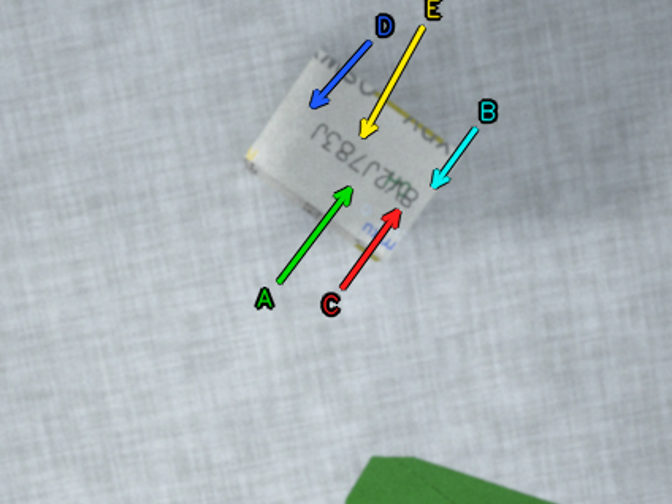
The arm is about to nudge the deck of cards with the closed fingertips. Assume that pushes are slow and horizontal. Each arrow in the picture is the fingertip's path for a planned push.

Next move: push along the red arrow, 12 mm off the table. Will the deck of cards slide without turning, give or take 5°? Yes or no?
No
